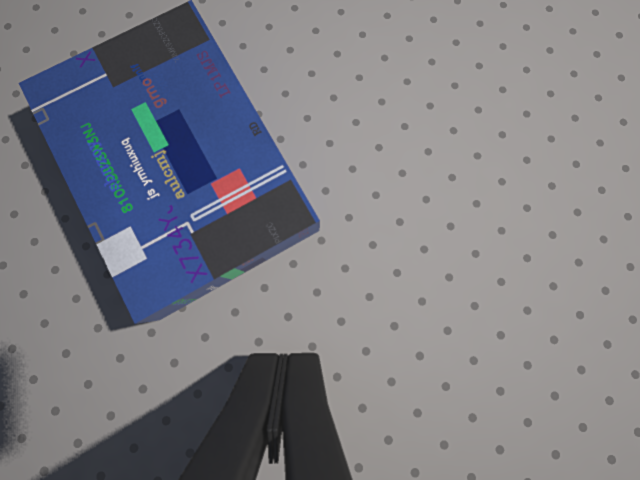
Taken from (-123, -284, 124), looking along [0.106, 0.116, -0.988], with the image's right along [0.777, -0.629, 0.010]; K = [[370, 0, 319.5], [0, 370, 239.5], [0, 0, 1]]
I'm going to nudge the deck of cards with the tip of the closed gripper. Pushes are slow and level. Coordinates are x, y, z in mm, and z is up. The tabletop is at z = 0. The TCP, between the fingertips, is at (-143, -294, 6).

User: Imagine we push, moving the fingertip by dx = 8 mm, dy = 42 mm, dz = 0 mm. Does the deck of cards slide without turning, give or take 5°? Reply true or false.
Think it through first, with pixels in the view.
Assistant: The push goes from (284, 366) to (222, 246).
In the view, it goes mostly up.
The center of mass is at (175, 160). Projected to the push's height, it's at (178, 163).
The push's line passes through the center of mass.
Pushing up, through the center of mass, slides it with almost no turn.
Answer: true
